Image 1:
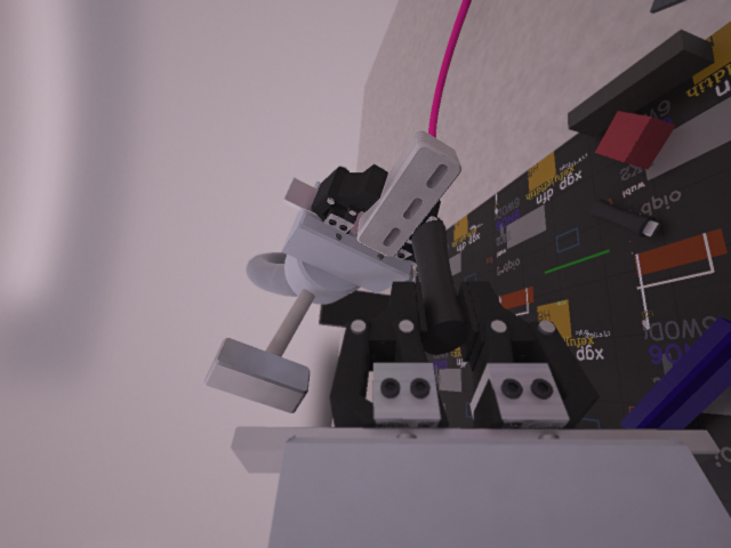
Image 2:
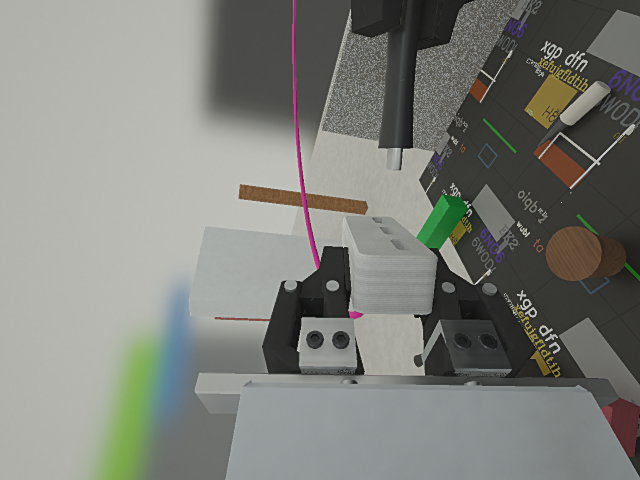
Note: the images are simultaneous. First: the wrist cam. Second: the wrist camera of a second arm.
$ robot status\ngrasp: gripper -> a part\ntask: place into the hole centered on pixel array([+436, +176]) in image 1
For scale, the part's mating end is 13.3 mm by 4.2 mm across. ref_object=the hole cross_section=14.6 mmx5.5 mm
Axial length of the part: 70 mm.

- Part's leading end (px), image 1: (427, 226)
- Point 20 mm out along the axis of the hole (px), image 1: (441, 195)
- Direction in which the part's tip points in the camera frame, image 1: [0.05, -0.63, 0.77]
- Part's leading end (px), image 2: (393, 169)
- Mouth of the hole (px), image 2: (378, 220)
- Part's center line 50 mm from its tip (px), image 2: (402, 41)
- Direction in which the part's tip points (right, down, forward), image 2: [-0.02, 0.97, 0.24]
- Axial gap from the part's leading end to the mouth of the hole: 25.5 mm
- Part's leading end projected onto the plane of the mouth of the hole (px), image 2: (389, 227)
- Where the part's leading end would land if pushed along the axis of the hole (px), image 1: (423, 201)

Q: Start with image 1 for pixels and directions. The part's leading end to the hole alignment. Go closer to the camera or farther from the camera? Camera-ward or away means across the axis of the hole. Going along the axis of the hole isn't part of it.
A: Closer

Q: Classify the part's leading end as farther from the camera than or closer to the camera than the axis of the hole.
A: Farther

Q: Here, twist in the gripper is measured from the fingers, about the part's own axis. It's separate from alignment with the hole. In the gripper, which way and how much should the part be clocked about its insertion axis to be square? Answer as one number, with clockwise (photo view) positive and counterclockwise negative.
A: -30°

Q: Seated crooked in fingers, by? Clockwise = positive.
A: +30°

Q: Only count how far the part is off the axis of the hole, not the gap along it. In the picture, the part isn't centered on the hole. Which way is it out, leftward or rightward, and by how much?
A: Leftward, 9.5 mm

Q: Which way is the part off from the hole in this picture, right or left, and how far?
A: Left, 9.5 mm

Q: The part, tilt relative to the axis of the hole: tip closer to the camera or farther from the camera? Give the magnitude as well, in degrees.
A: 0°
